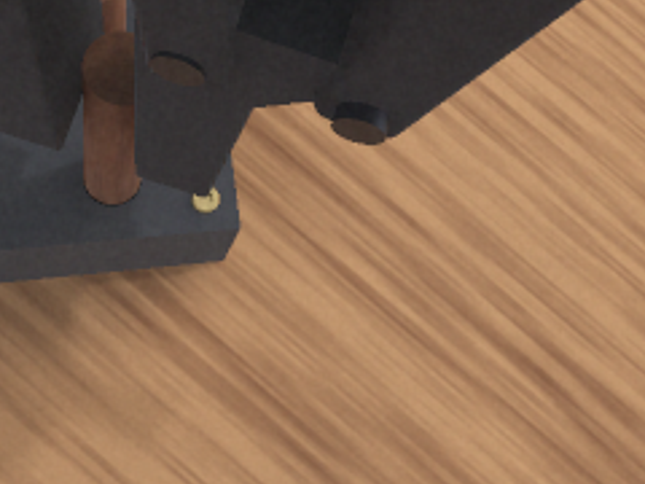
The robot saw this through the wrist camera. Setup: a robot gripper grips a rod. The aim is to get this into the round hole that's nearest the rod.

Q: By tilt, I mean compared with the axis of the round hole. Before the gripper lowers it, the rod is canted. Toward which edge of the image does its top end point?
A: Right
